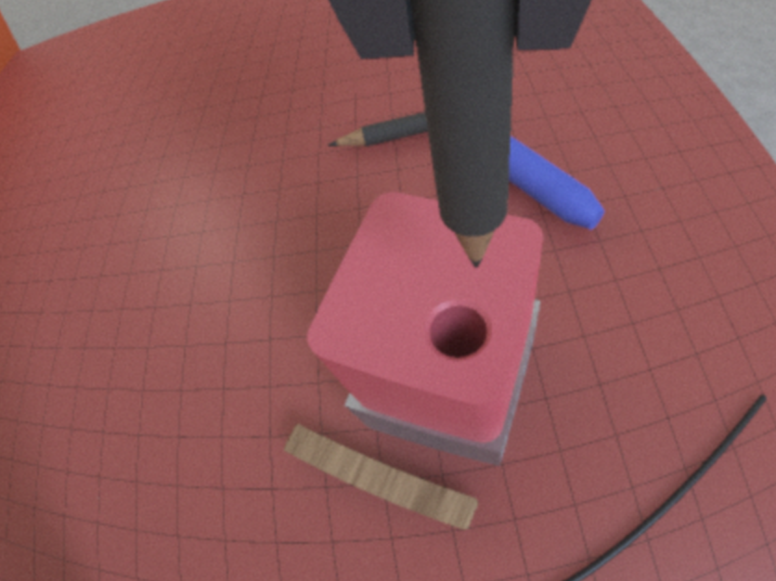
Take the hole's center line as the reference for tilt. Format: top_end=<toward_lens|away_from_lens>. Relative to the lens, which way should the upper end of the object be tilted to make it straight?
top_end=away_from_lens
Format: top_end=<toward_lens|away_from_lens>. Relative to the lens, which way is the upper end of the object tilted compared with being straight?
top_end=toward_lens
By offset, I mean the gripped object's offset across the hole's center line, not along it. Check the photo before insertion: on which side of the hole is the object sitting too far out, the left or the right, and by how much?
The right, 6.7 mm
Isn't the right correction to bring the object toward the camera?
Yes
